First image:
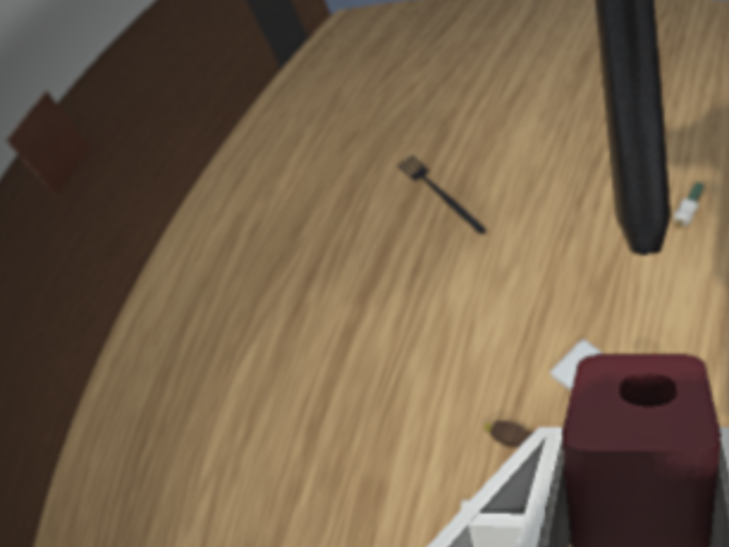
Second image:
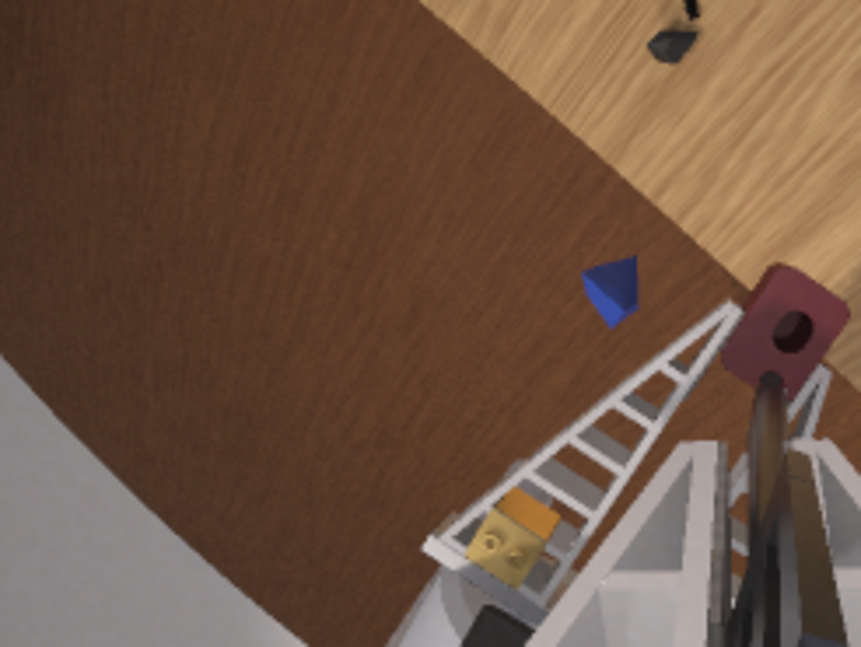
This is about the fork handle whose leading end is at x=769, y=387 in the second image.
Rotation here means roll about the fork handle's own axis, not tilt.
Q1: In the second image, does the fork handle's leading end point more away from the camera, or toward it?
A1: away
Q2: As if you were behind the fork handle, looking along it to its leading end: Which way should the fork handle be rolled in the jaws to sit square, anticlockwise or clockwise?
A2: anticlockwise
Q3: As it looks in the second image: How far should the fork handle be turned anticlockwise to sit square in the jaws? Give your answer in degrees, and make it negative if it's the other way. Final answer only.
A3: +19
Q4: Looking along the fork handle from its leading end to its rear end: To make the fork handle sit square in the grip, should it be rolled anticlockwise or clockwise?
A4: clockwise
